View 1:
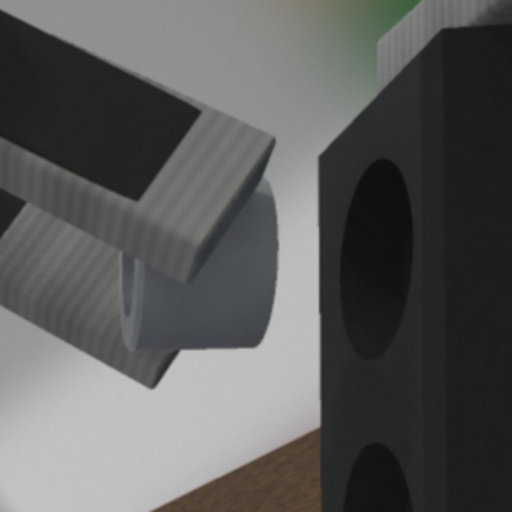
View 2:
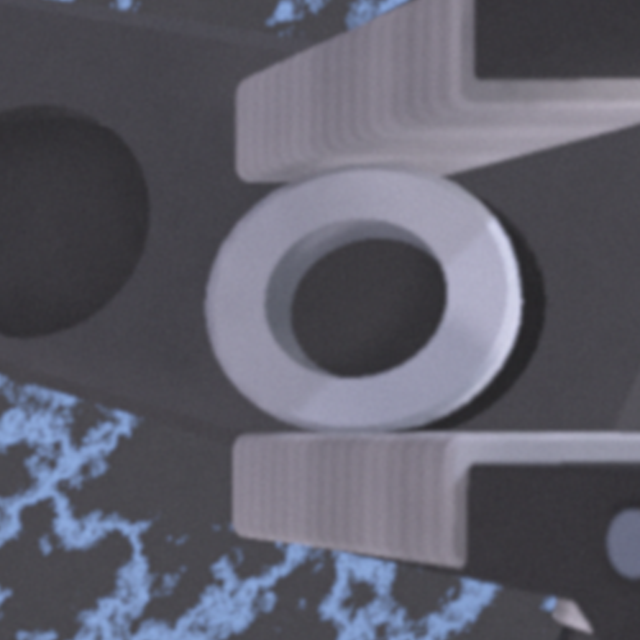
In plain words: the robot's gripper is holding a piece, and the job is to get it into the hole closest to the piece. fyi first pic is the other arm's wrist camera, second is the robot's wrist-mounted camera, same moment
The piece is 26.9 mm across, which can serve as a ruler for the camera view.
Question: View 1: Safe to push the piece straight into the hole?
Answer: Yes. It's lined up and straight, so slide it straight in.
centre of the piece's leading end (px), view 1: (255, 263)
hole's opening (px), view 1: (372, 261)
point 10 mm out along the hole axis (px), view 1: (306, 264)
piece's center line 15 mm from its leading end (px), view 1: (159, 267)
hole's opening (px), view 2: (385, 311)
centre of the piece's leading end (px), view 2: (371, 310)
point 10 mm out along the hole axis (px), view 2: (378, 306)
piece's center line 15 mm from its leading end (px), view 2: (358, 302)
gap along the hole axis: 18.1 mm
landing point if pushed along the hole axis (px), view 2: (385, 319)
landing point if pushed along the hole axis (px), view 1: (375, 259)
